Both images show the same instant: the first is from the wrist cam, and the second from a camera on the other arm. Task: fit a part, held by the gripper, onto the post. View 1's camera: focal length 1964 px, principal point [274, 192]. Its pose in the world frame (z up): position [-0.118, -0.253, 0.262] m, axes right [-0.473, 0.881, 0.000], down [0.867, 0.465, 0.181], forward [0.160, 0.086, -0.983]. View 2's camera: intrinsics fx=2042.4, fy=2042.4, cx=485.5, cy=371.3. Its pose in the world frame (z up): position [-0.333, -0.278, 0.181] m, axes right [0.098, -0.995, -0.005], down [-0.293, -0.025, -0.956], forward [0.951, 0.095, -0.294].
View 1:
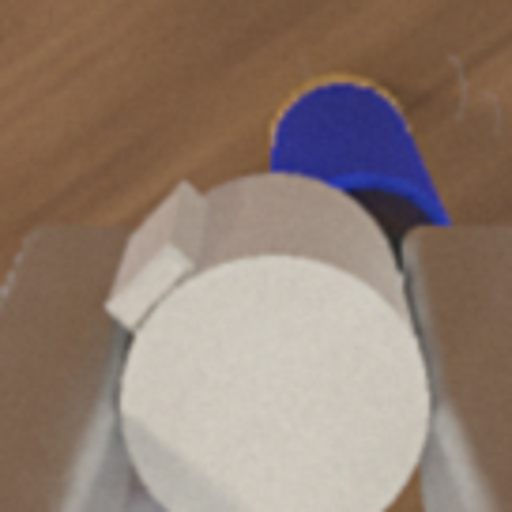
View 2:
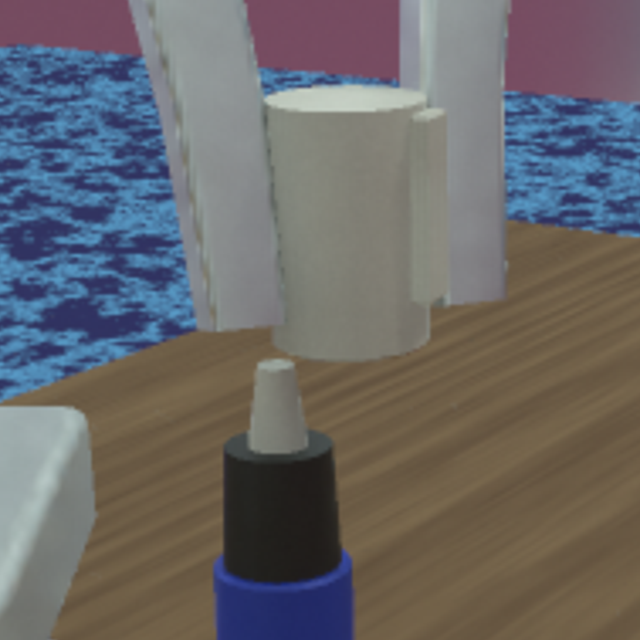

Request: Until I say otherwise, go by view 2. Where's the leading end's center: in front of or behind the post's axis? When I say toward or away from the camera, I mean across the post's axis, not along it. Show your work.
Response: View 2: leading end at [351, 340], post at [275, 364]
View 1: leading end at [274, 295], post at [380, 339]
Let g be the gap along the axis, d the offset away from view 2's camera, and s the offset to the right in view 2
s ≈ 9.8 mm
In view 2 it looks 2.8 mm out along the axis: 0.96 g + 0.29 d - 0.01 s = 2.8
In view 1 it looks -5.2 mm out along the axis: 0.26 g + 0.84 d - 0.47 s = -5.2
Solving: g = 3.6 mm, d = -1.8 mm
Answer: In front
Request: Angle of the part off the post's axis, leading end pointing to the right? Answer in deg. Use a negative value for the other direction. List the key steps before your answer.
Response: Leading end at [351, 340]
30 mm back along its center line: [345, 106]
If it were straight, that would be at [345, 106]
The difference has a component of 0.0 px to the right
At about 8.11 px/mm, that's 0.0 / 8.11 = 0.0 mm
Its back end leans asin(0.0 / 30) = 0° that way
Answer: 0
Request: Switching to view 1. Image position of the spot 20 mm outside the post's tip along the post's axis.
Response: [395, 410]
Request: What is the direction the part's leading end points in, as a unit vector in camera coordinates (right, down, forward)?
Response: [0.00, -0.18, 0.98]
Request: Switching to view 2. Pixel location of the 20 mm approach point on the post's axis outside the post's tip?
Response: [270, 212]
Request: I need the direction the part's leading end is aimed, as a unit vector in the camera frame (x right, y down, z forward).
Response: [0.00, 0.96, 0.29]
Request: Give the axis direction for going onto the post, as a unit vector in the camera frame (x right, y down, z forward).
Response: [0.00, 0.96, 0.29]
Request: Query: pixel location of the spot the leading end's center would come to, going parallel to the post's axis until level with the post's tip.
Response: [351, 366]
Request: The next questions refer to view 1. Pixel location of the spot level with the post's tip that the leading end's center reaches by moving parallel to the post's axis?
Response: [274, 285]
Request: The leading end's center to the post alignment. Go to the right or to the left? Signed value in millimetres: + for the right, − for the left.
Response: +8.8
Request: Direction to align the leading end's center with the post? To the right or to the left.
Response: Right
